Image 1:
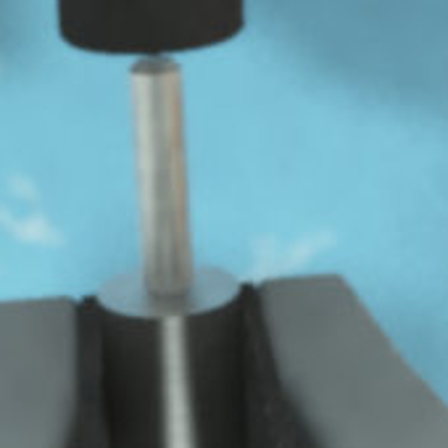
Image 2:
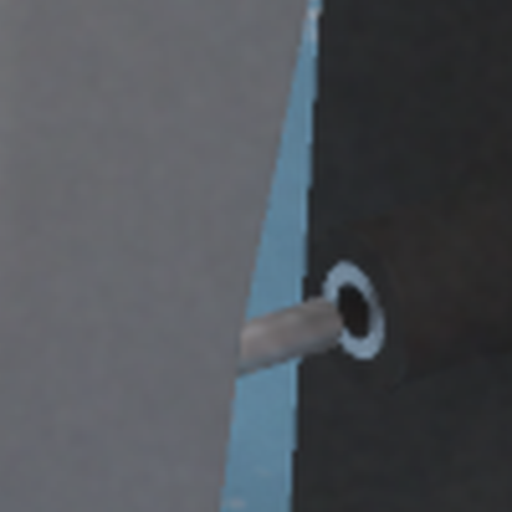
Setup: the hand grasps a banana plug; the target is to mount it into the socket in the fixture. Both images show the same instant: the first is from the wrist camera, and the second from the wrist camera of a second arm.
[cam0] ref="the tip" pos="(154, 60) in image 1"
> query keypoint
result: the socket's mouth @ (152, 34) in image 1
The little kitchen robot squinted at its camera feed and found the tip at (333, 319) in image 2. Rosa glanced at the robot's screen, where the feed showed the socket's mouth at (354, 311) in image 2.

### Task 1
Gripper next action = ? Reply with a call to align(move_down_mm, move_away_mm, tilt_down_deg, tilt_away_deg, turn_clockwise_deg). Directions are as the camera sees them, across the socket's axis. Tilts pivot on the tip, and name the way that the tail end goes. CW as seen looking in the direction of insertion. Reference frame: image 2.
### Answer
align(-0.2, -0.1, 0, 0, 0)
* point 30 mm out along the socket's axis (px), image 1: (176, 409)
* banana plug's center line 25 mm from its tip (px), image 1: (174, 373)
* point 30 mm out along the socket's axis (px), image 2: (15, 418)
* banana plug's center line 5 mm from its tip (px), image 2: (279, 337)
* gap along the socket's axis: 2.0 mm
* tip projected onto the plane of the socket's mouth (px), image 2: (354, 313)
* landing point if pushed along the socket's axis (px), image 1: (152, 33)
